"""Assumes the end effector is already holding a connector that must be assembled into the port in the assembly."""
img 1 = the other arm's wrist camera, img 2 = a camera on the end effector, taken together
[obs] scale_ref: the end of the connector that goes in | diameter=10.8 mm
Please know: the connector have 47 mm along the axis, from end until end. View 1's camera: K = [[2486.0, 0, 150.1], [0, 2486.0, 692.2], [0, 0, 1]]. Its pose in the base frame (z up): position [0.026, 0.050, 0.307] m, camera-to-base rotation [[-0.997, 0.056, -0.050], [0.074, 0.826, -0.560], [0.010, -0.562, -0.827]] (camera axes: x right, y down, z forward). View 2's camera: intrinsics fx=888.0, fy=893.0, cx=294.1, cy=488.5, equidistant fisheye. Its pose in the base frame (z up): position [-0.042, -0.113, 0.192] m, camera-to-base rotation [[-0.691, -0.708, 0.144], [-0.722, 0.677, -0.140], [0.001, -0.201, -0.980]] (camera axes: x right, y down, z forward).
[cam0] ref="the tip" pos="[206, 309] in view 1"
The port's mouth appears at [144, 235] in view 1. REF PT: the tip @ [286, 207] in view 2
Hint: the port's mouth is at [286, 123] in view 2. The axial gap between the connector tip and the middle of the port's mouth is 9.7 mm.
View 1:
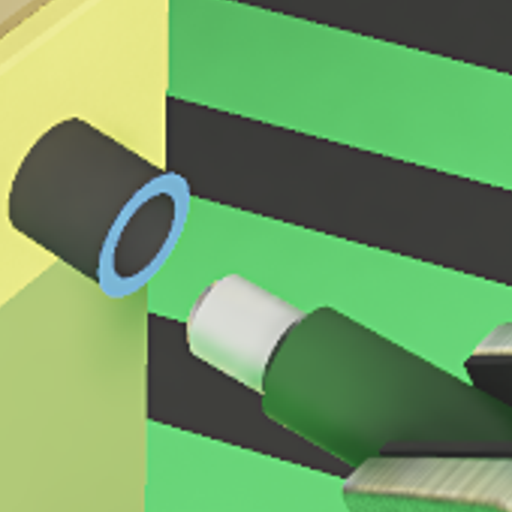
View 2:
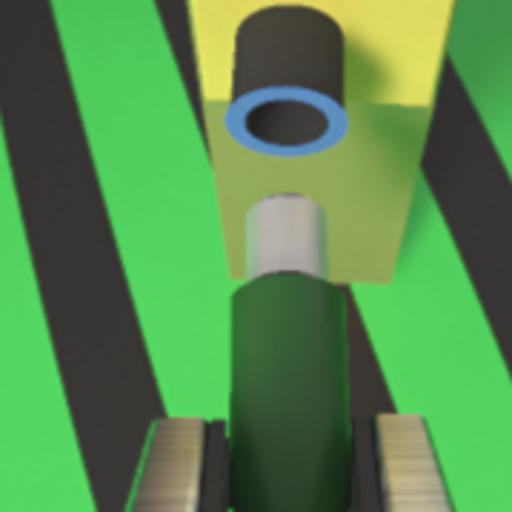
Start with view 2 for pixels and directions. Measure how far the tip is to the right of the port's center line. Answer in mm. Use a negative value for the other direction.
0.4
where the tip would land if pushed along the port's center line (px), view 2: [288, 147]
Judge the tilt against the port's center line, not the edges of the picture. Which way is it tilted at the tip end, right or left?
left
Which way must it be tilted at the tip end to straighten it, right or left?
right
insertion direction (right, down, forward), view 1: [-0.75, -0.55, 0.36]
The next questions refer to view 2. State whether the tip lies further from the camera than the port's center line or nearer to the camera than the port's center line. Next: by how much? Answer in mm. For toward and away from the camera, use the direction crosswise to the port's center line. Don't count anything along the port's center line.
6.0 mm further
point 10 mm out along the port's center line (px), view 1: [208, 276]
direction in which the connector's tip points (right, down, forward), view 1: [-0.78, -0.51, 0.37]
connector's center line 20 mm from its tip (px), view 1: [341, 386]
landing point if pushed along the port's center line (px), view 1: [145, 269]
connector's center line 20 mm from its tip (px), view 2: [288, 343]
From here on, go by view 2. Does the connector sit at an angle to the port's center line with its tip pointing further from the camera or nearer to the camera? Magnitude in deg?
2 degrees further
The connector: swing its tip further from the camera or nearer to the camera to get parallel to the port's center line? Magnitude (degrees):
2 degrees nearer
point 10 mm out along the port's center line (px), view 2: [284, 186]
